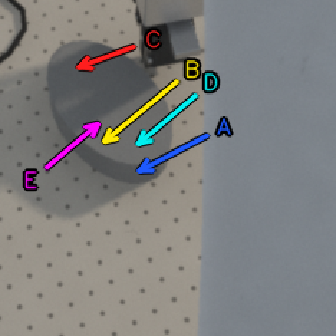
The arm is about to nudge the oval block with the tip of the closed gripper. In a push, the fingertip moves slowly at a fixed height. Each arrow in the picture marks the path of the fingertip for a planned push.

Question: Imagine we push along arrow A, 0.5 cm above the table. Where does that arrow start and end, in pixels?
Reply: From [207, 135] to [139, 170]

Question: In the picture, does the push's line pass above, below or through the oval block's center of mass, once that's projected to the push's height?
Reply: Below it

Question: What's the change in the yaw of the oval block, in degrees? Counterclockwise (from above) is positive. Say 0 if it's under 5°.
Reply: -29
